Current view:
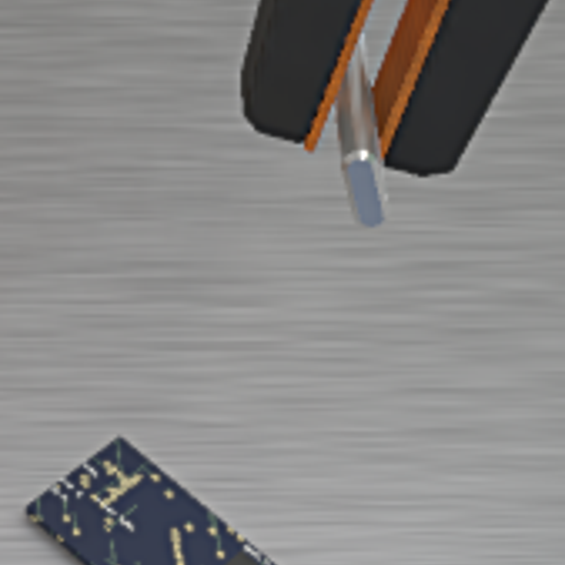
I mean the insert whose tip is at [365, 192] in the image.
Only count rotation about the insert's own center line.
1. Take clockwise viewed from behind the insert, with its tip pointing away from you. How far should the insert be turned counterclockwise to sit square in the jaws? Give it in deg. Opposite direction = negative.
30
